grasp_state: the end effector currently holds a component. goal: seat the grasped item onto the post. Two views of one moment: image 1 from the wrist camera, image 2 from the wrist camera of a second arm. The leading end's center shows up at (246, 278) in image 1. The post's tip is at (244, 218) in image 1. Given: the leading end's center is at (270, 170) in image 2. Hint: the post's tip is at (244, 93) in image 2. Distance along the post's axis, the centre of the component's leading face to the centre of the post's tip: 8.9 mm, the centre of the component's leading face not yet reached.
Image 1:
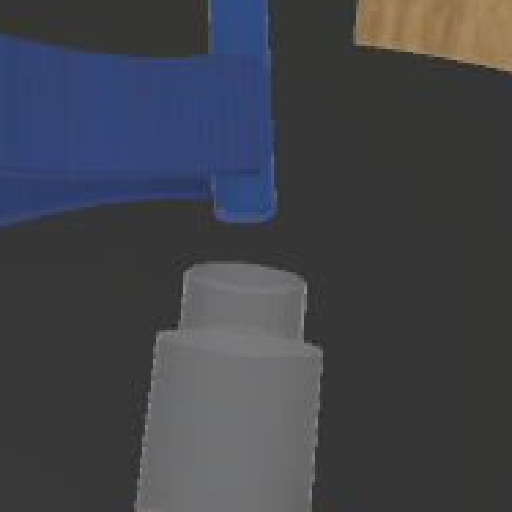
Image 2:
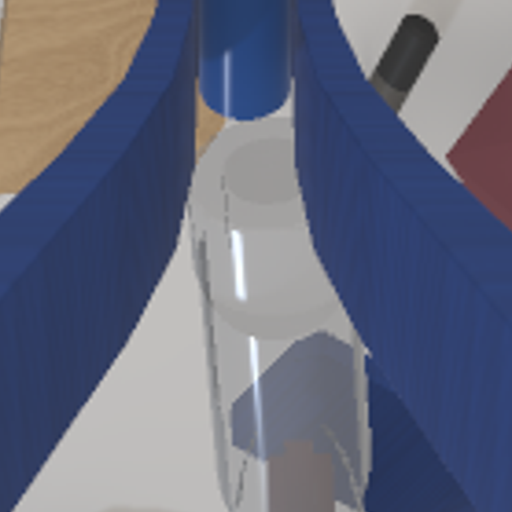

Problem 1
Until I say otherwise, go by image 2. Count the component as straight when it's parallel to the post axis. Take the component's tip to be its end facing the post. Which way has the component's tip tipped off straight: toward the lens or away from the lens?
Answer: Away from the lens, by 7°.

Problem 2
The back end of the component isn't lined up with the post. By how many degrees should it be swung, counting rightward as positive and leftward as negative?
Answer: -4°

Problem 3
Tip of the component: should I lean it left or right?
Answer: Right.

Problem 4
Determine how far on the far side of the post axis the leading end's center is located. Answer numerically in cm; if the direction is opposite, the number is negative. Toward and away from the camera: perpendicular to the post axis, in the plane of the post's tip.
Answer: -0.01

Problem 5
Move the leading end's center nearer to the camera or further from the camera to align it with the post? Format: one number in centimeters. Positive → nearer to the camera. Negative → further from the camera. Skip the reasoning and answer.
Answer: -0.01
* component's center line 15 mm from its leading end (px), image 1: (234, 389)
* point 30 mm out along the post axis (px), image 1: (251, 439)
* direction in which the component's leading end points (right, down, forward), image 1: [0.10, -0.93, 0.35]
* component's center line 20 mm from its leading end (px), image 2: (285, 350)
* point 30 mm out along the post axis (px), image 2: (244, 336)
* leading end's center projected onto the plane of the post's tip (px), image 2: (271, 94)
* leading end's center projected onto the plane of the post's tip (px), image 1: (244, 214)
